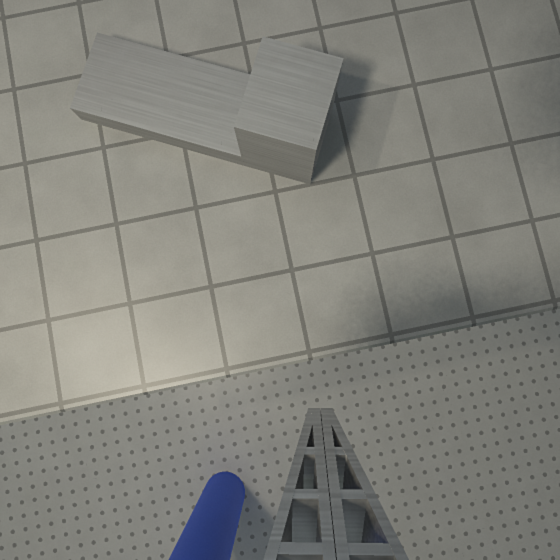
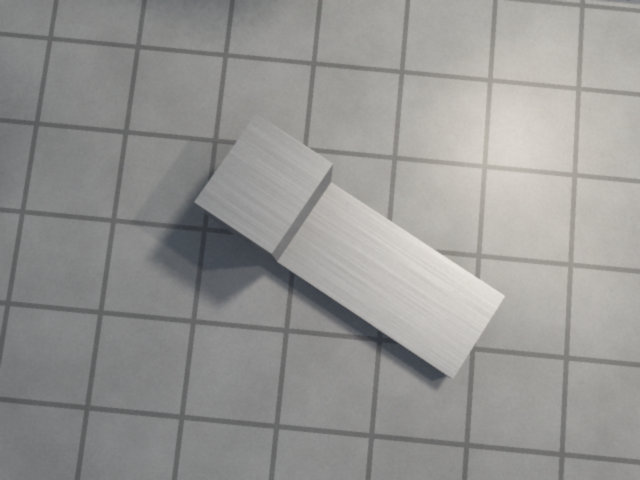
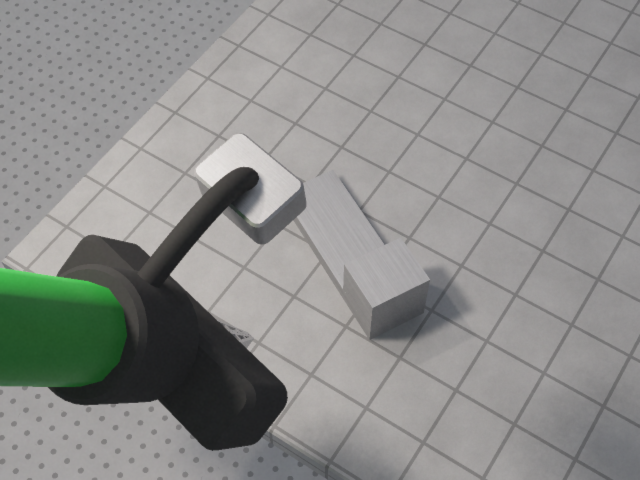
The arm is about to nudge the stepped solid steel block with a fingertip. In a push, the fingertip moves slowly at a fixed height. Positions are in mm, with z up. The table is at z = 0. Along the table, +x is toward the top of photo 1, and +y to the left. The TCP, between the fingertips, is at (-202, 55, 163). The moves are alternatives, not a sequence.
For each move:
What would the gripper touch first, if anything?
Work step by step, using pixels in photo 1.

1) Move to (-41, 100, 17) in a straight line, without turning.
Path of the gripper's tip: (319, 427) to (230, 121)
Height above the table: 163 mm to 17 mm
After 180 mm, a finger hits the stepped solid steel block at (244, 137).
Answer: The stepped solid steel block

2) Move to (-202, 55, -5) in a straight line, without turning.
Path of the gripper's tip: (319, 427) to (299, 370)
Height above the table: 163 mm to -5 mm
After 159 mm, a finger hits the table at (299, 380).
Answer: The table

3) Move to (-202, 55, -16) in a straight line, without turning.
Path of the gripper's tip: (319, 427) to (298, 368)
Height above the table: 163 mm to -16 mm
After 159 mm, a finger hits the table at (299, 380).
Answer: The table
